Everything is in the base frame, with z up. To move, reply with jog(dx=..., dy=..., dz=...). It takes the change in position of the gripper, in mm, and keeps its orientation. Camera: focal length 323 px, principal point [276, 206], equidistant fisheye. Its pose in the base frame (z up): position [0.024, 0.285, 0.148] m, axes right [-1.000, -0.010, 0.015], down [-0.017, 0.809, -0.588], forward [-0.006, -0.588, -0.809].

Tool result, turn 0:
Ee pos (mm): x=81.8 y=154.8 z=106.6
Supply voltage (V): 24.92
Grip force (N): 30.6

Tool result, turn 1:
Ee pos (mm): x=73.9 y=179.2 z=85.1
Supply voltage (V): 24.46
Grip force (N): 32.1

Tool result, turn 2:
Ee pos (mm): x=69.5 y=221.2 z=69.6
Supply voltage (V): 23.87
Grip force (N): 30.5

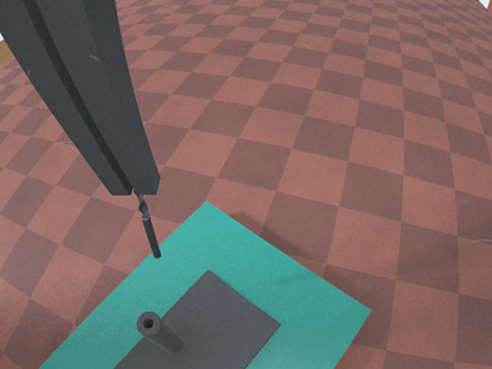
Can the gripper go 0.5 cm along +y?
jog(dx=0.0, dy=5.0, dz=0.0)
